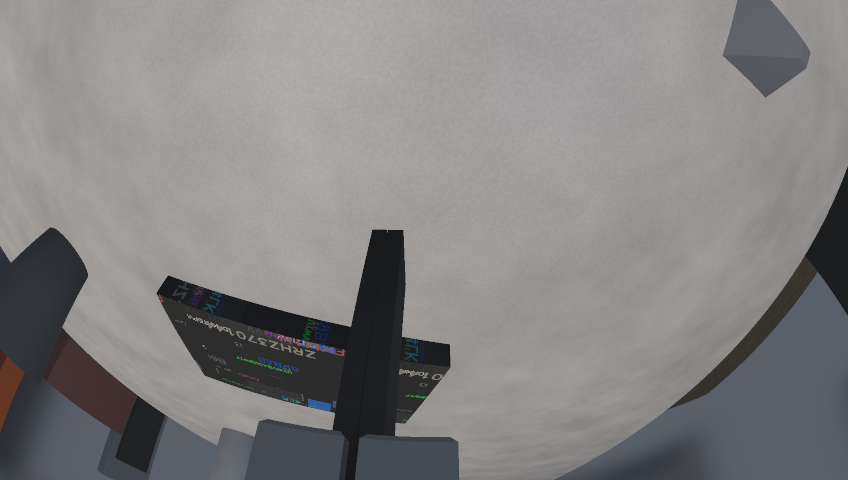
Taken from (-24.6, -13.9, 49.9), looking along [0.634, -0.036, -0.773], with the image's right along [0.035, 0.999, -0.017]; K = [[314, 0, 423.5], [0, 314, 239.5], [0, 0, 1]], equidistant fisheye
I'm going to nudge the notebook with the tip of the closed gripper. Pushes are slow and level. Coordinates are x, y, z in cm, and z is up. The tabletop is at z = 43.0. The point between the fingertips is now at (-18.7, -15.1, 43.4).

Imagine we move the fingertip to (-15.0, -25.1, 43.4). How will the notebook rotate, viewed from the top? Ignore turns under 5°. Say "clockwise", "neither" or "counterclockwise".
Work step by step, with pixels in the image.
The push goes from (390, 256) to (191, 314).
In the image, it goes mostly left.
The center of mass is at (297, 369).
The push's line passes above the center of mass.
Pushing left, above the center of mass, turns it counterclockwise.
Answer: counterclockwise
